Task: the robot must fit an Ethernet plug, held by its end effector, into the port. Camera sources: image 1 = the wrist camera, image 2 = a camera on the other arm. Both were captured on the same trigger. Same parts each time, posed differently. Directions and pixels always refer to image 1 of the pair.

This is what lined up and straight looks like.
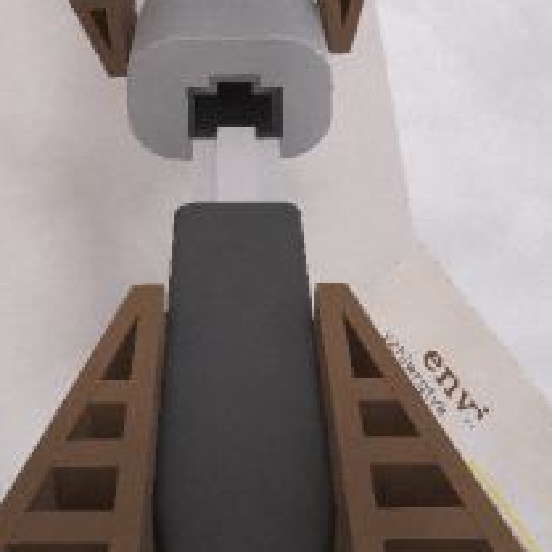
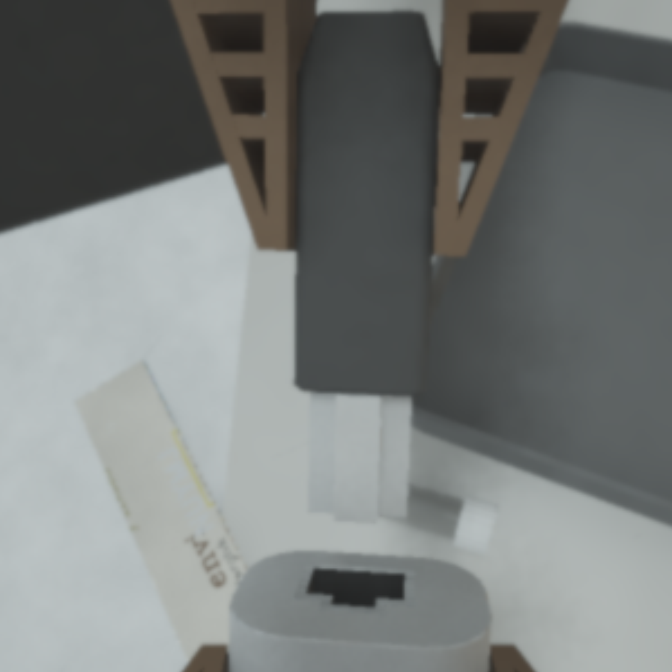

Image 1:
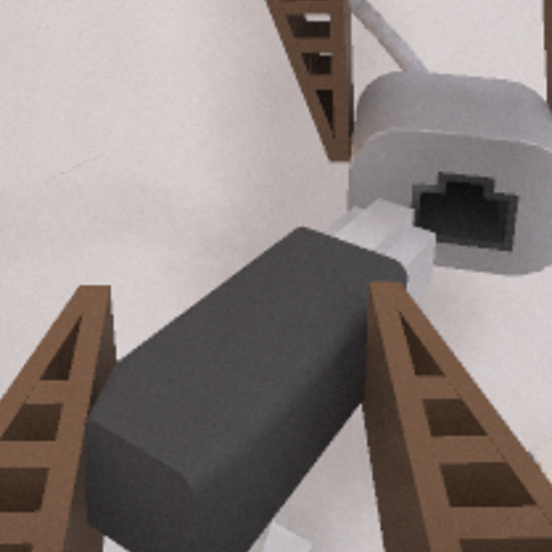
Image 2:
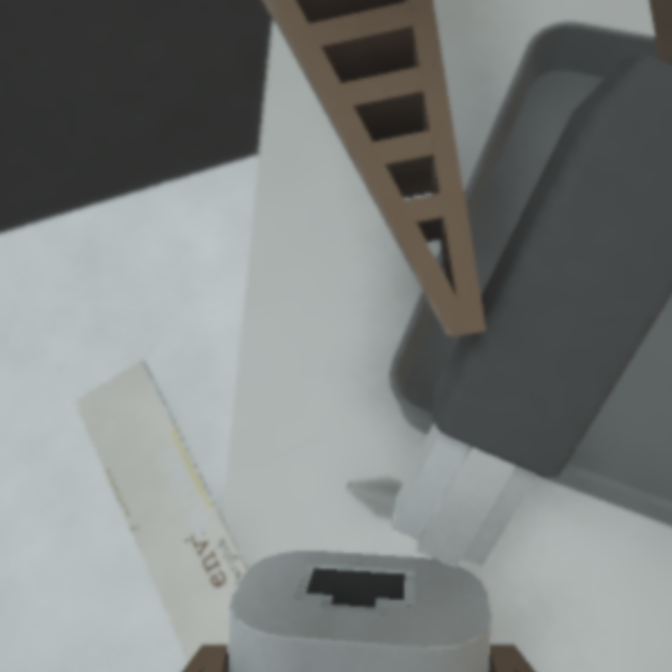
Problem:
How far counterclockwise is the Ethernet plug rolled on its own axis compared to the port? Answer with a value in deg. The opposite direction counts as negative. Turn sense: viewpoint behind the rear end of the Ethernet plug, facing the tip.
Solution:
0
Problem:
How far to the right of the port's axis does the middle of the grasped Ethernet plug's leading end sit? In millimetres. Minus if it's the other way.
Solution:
-9.5
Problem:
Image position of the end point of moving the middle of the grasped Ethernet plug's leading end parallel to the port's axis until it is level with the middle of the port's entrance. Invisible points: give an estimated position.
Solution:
[393, 209]

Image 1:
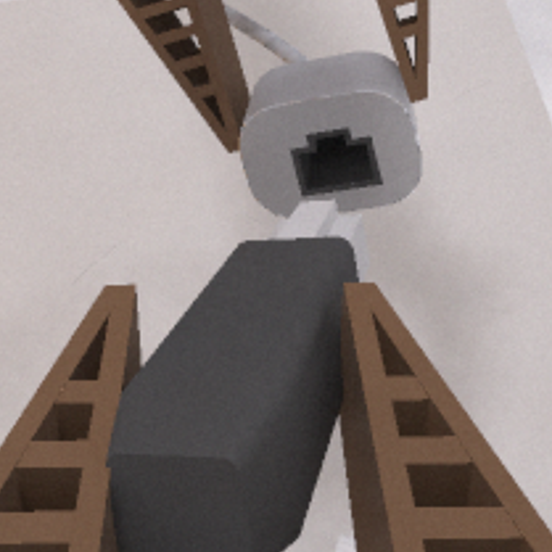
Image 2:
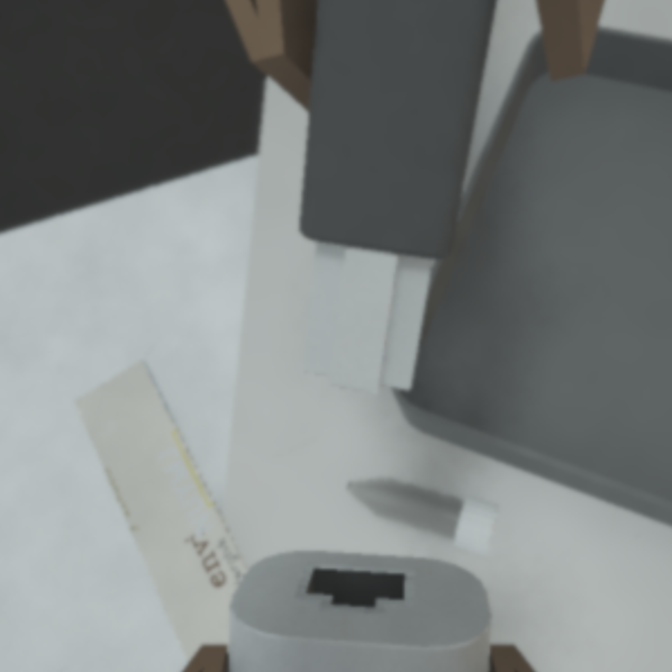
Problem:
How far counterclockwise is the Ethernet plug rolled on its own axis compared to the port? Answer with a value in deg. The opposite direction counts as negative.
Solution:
-2
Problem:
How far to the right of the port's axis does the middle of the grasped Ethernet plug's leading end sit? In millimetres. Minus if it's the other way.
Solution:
-1.2
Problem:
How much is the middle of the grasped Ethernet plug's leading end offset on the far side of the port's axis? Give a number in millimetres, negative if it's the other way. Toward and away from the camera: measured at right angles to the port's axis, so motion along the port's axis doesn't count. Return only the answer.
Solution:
-4.2
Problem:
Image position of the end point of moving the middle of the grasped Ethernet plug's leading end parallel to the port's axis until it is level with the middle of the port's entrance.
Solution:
[330, 143]
